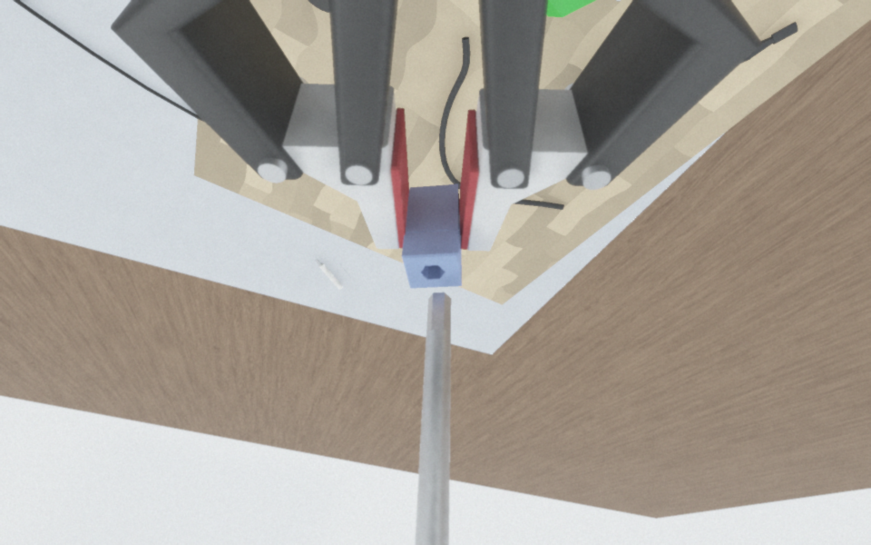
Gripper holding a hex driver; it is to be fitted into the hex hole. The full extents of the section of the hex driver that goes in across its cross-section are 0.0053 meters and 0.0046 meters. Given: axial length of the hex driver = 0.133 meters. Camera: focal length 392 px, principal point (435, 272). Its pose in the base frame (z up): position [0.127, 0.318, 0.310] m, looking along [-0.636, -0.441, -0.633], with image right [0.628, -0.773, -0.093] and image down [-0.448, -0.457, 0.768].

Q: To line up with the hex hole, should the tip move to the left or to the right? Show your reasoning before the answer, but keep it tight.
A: Tip at (439, 297), hex hole at (432, 272)
Gap along the axis ≈ 2.9 mm
Pushed straight in, it lands at (440, 287)
Its miss has a component of 7.7 px to the right
Scale that way ≈ 4.34 px/mm
Offset = 7.7 / 4.34 = 1.8 mm
Final answer: Left
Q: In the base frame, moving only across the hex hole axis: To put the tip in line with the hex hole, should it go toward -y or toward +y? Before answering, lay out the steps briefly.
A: Move to the right ≈ -1.8 mm, along [0.61, -0.79, -0.06]
Move away from the viewer ≈ -5.2 mm, along [-0.79, -0.61, 0.00]
y: -1.8 × -0.79 + -5.2 × -0.61 = 4.6 mm
Final answer: +y
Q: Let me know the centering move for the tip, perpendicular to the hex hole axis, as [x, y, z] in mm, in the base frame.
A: [3.0, 4.6, 0.1]
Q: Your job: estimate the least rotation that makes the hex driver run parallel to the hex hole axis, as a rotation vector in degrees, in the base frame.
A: [0, 0, 0]
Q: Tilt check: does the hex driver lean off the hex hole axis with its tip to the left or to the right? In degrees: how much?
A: 0°
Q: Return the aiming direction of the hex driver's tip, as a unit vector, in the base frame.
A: [-0.04, 0.05, -1.00]
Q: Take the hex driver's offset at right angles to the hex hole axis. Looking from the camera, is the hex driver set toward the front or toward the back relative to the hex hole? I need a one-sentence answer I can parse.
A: It is set toward the back.
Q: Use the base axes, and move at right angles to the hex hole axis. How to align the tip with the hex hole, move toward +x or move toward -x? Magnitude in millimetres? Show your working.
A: Move to the right ≈ -1.8 mm, along [0.61, -0.79, -0.06]
Move away from the viewer ≈ -5.2 mm, along [-0.79, -0.61, 0.00]
x: -1.8 × 0.61 + -5.2 × -0.79 = 3.0 mm
Final answer: 3.0 mm +x
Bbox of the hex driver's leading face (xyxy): [428, 291, 450, 303]
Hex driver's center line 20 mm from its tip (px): (437, 379)
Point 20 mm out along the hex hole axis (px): (429, 353)
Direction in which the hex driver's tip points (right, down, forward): [0.03, -0.77, 0.64]
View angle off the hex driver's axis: 54°
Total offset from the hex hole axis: 5.5 mm
